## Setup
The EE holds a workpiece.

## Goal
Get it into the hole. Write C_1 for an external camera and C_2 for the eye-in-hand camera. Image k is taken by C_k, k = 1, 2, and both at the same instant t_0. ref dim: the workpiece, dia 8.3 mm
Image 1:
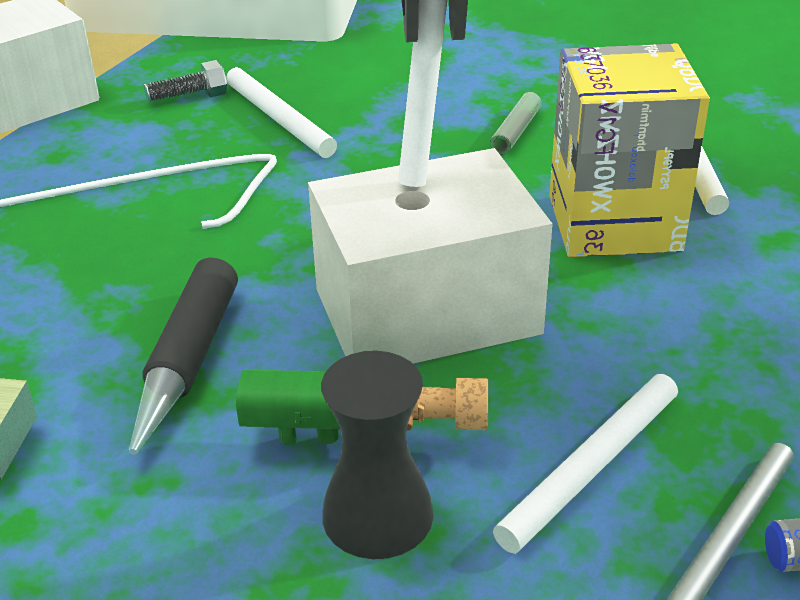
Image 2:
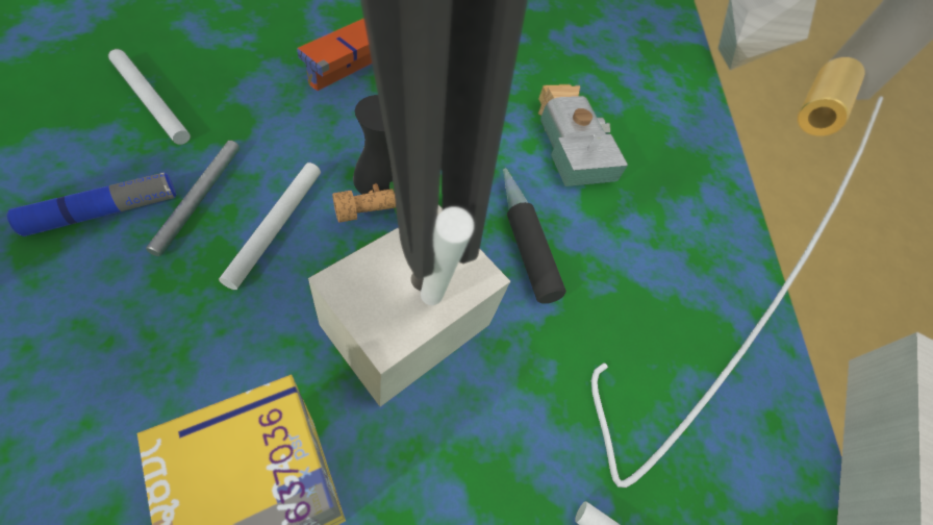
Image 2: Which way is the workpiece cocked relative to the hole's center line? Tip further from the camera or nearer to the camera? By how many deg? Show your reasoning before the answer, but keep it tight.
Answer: Tip at [432, 294]
50 mm back along its center line: [444, 255]
If it were straight, that would be at [449, 210]
The difference has a component of 40.6 px nearer to the camera
At about 3.0 px/mm, that's 40.6 / 3.0 = 13.5 mm
Its back end leans asin(13.5 / 50) = 16° that way, so its tip points further from the camera
Final answer: further, 16°
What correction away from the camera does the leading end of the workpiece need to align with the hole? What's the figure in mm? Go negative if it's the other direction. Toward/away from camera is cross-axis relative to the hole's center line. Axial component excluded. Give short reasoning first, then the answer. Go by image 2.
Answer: Image 2: tip at [432, 294], hole at [424, 279]
Image 1: tip at [412, 182], hole at [412, 200]
Let g be the gap along the axis, d the offset away from image 2's camera, and s the offset to the right in image 2
s ≈ 3.8 mm
In image 2 it looks -4.8 mm out along the axis: 0.5 g + 0.87 d - 0.02 s = -4.8
In image 1 it looks 5.4 mm out along the axis: 0.84 g - 0.47 d + 0.27 s = 5.4
Solving: g = 1.6 mm, d = -6.4 mm
Final answer: +6.4
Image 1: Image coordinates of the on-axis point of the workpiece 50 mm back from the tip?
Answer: [431, 12]
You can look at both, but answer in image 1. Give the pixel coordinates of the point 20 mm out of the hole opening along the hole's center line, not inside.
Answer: [411, 140]
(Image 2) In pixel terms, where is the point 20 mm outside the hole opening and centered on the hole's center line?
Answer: [429, 250]
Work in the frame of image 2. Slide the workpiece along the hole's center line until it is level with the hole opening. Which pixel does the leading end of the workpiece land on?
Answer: [431, 296]
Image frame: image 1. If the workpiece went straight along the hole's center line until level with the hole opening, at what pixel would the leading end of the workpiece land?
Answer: [412, 186]
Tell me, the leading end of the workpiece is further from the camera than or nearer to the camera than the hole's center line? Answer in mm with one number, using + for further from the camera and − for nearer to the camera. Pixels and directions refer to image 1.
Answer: +7.4
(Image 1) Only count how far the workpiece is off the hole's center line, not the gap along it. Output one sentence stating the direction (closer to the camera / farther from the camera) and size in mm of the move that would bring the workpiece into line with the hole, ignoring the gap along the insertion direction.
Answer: Move it 7.4 mm closer to the camera.
